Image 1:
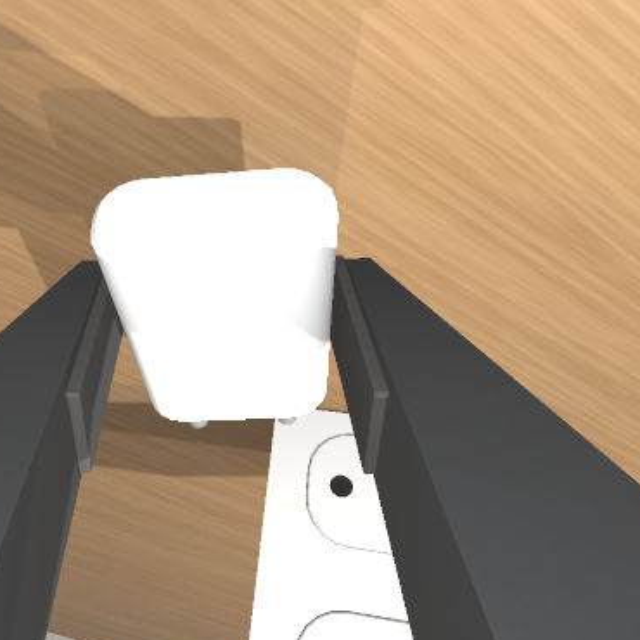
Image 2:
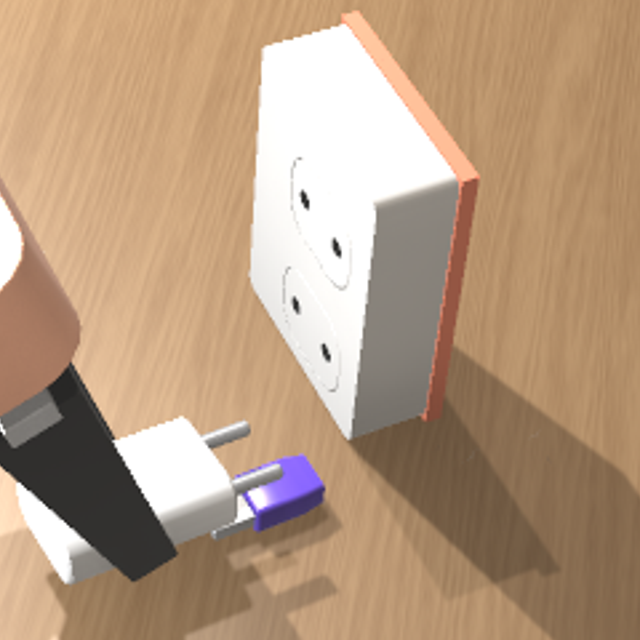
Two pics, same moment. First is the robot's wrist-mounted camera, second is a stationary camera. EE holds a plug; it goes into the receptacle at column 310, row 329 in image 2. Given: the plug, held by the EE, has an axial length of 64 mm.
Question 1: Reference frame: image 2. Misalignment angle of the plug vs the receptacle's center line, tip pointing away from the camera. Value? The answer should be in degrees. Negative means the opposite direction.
1.9
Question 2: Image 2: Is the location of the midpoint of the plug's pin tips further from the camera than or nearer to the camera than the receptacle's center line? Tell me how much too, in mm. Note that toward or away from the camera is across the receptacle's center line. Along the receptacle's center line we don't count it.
20 mm nearer
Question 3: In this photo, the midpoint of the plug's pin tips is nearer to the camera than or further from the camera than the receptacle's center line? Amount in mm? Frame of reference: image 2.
20 mm nearer
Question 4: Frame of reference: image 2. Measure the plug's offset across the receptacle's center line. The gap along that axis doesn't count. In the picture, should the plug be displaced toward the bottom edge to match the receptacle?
No
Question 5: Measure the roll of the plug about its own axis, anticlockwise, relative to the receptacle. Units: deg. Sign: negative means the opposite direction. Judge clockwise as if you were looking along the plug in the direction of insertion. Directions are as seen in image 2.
9.1
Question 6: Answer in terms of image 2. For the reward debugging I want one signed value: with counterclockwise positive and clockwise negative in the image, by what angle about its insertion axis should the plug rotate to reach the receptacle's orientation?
-9.1°
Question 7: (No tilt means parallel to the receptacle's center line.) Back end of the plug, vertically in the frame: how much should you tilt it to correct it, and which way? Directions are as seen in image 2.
1.5°, up
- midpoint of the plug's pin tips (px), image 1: (242,418)
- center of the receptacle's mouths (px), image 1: (381,491)
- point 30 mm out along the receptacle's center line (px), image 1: (401,438)
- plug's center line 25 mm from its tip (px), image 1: (233,358)
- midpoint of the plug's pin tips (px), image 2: (264,448)
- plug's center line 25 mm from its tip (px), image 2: (179,479)
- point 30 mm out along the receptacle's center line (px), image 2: (212,361)
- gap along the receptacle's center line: 30 mm
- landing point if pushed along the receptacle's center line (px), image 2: (364,414)
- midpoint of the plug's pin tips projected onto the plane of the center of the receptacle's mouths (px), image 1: (245,472)
